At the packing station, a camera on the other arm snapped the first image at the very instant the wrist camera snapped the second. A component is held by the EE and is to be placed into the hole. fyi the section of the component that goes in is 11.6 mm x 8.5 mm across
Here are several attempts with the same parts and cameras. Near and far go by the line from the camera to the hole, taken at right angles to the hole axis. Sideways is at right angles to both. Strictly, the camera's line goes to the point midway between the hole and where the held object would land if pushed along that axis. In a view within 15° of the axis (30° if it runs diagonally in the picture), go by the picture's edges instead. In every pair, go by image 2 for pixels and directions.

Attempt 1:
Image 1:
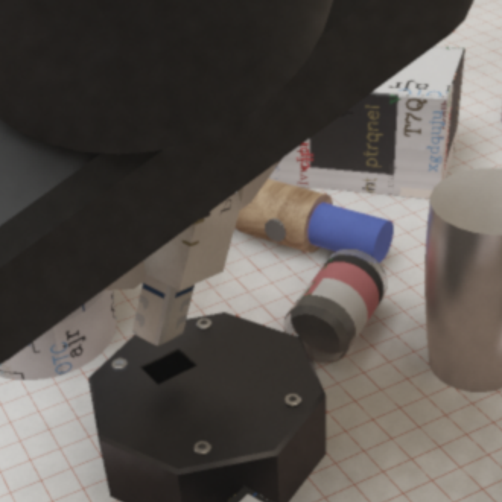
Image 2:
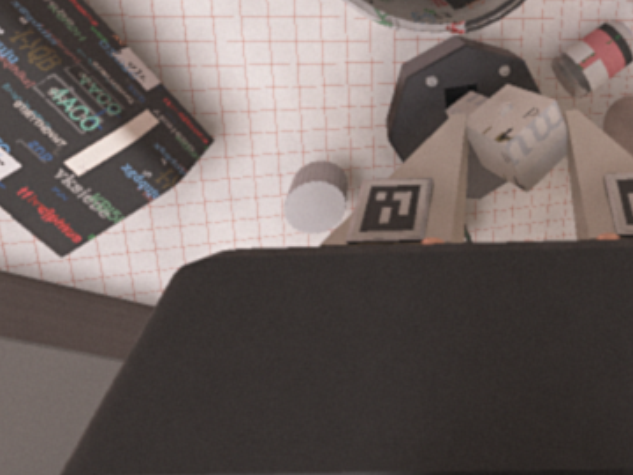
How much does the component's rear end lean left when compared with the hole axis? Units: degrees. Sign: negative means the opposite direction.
-21

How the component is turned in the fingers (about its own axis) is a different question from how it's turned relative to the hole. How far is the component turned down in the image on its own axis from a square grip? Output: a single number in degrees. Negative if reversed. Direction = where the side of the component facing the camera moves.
24

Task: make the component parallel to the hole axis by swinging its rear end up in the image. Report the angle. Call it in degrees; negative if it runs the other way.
-1
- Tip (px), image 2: (462, 110)

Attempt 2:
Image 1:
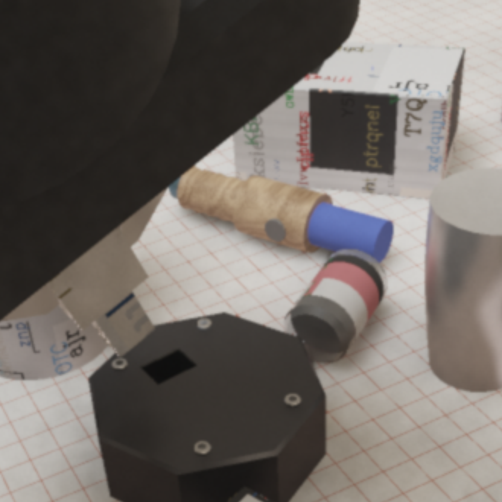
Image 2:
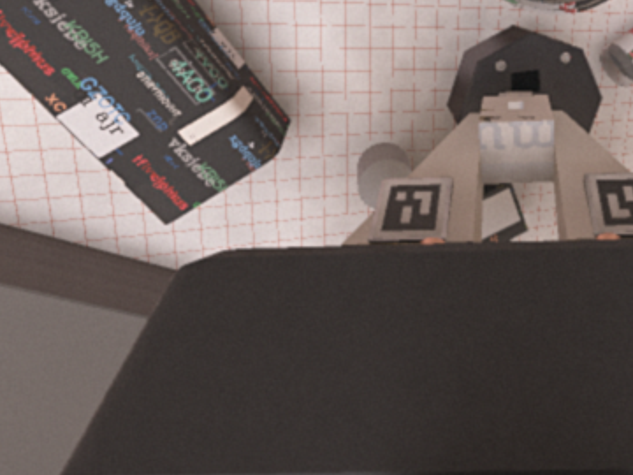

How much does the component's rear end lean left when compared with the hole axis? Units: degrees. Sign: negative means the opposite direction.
19

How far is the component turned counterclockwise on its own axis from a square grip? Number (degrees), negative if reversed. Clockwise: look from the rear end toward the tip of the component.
0

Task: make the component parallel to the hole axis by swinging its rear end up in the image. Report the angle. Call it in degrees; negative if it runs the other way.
1
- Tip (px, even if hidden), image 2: (515, 103)

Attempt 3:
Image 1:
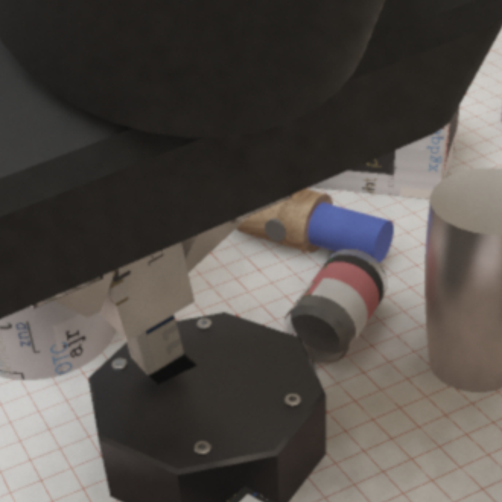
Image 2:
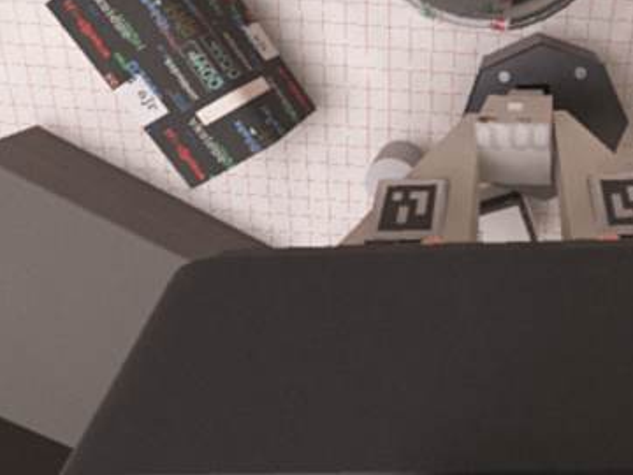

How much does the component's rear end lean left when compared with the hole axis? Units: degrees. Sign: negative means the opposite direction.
7

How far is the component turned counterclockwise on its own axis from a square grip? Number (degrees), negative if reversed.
0

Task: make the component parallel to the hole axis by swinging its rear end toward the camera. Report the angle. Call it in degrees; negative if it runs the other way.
1
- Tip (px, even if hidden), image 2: (526, 100)

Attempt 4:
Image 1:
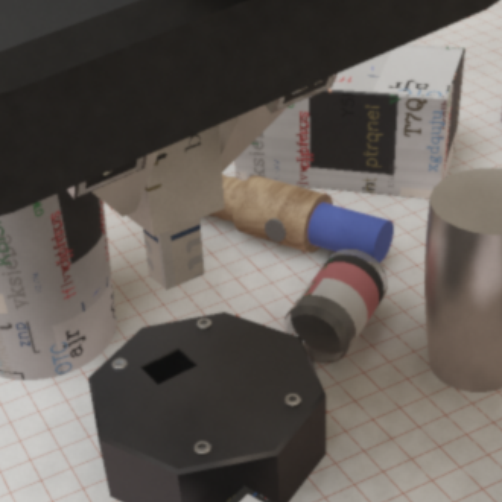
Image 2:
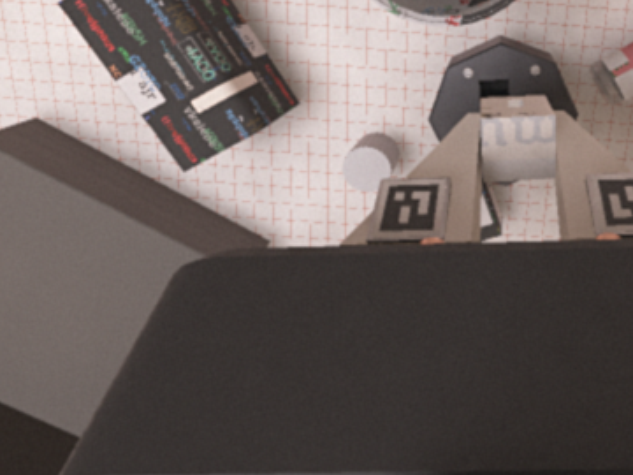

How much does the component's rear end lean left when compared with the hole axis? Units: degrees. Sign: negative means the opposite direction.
-2

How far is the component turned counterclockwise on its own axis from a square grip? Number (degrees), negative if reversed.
0

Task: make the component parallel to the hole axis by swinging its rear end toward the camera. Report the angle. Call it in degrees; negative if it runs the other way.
-2
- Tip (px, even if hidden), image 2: (510, 108)

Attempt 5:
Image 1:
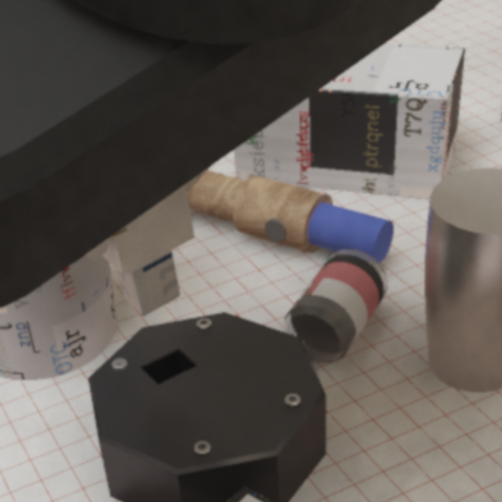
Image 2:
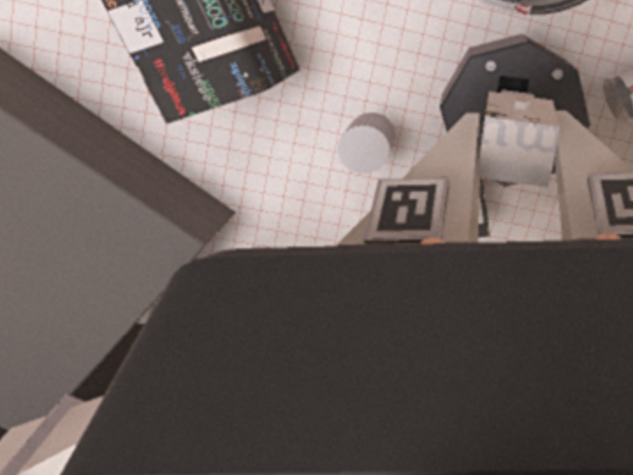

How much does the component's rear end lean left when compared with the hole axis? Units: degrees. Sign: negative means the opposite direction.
6

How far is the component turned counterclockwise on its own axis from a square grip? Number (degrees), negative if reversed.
-10
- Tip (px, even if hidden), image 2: (515, 103)
